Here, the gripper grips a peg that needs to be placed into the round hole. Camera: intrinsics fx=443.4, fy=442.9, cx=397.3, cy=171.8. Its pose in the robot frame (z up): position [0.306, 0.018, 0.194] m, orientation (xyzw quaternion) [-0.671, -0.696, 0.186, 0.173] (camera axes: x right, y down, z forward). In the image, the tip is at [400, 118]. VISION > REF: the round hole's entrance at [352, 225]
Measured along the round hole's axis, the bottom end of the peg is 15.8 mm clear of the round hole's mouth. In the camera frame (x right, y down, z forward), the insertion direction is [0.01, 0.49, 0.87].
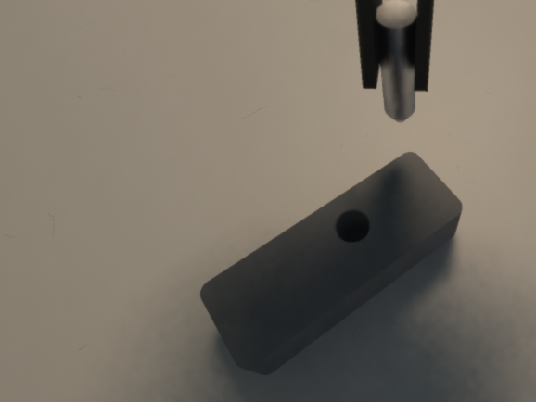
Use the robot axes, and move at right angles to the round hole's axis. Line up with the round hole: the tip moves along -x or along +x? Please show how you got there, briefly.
Move right ≈ -19.3 mm, along [-0.15, 0.99, 0.00]
Move to the far side ≈ -30.1 mm, along [-0.99, -0.15, 0.00]
x: -19.3 × -0.15 + -30.1 × -0.99 = 32.7 mm
Answer: +x
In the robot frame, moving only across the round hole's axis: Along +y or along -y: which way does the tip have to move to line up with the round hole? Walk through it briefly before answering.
Move right ≈ -19.3 mm, along [-0.15, 0.99, 0.00]
Move to the far side ≈ -30.1 mm, along [-0.99, -0.15, 0.00]
y: -19.3 × 0.99 + -30.1 × -0.15 = -14.6 mm
Answer: -y
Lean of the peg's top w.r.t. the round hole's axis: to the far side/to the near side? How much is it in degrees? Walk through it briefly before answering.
Tip at [400, 118]
30 mm back along its center line: [397, 53]
If it were straight, that would be at [399, 52]
The difference has a component of 0.4 px to the near side
At about 2.7 px/mm, that's 0.4 / 2.7 = 0.1 mm
Its top leans asin(0.1 / 30) = 0° that way
Answer: 0°
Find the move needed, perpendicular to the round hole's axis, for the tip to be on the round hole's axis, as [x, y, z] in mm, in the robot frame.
[32.6, -14.6, 0.0]
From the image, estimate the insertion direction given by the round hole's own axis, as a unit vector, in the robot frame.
[0.00, 0.00, -1.00]
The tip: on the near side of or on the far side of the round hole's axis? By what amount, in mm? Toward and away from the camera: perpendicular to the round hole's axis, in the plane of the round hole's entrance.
Far side, 30.1 mm
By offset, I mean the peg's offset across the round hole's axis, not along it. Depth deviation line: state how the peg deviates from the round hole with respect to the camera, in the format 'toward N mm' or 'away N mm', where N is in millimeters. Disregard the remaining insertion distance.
away 30.1 mm
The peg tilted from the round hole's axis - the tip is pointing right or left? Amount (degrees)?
Right, 1°
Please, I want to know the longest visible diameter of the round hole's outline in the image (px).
34 px
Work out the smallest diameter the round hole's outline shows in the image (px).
31 px
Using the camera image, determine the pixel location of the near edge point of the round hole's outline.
[353, 241]
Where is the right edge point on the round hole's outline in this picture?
[369, 224]
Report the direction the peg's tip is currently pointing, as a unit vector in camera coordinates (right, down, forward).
[0.03, 0.49, 0.87]
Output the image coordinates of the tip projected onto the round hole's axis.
[347, 205]
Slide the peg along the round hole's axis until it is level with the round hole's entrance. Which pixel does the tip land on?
[400, 143]
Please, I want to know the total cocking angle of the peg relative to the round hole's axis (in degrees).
1°
